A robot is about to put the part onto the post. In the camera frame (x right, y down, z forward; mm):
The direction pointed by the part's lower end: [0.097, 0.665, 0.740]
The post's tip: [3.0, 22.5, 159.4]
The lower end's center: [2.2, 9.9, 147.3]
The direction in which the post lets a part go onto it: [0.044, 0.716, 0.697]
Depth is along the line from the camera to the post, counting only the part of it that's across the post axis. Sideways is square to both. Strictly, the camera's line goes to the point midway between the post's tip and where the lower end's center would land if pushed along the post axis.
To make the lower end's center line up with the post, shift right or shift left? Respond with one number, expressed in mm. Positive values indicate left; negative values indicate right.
0.0
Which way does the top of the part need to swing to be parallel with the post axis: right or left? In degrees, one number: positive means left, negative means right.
-3
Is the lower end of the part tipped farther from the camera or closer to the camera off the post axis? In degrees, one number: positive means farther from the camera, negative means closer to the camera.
4
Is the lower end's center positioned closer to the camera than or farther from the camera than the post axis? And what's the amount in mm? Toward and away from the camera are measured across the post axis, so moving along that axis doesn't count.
0.2 mm farther
